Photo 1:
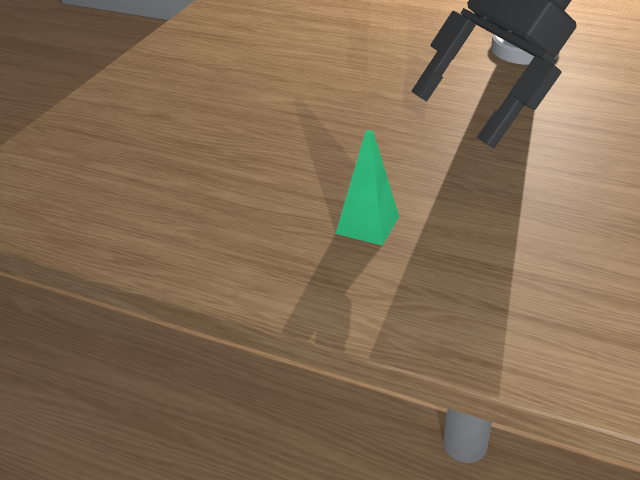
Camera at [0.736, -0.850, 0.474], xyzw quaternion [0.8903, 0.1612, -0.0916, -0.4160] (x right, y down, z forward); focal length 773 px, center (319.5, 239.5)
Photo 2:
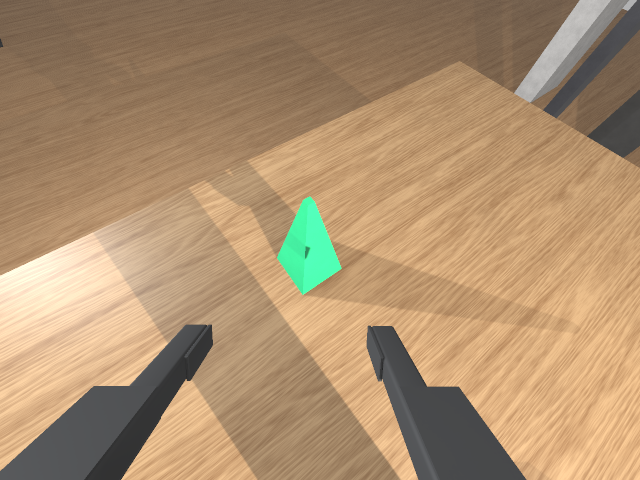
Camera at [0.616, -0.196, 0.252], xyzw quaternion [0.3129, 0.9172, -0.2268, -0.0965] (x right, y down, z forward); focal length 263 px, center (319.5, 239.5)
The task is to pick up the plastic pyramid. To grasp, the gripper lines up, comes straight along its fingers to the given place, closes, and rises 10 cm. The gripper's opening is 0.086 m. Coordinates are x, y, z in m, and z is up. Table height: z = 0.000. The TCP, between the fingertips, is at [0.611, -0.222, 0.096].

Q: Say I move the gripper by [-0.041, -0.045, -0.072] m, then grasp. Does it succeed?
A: No

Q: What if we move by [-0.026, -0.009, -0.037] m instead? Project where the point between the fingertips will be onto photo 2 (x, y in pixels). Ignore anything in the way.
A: [315, 309]

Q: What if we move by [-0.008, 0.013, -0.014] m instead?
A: [315, 349]

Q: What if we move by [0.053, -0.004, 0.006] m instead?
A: [194, 398]

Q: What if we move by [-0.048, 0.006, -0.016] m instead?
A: [356, 299]

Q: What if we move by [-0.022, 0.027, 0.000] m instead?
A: [351, 350]

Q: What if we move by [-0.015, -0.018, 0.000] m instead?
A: [293, 294]

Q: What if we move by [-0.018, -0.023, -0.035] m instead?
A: [296, 300]

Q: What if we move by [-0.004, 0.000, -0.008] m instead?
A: [296, 333]
